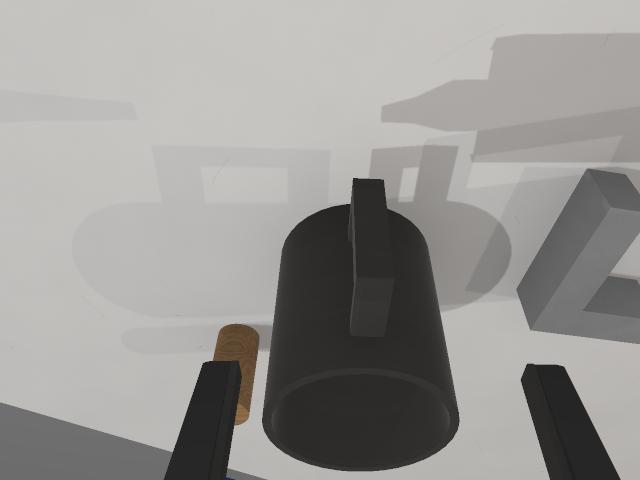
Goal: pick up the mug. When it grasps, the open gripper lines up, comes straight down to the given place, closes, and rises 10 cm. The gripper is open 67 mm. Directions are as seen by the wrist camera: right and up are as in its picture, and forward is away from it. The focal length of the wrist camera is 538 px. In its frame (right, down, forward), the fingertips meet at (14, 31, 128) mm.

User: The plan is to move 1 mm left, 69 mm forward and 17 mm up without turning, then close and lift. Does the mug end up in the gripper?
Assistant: Yes

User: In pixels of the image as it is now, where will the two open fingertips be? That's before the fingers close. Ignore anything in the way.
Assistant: (265, 277) and (449, 278)
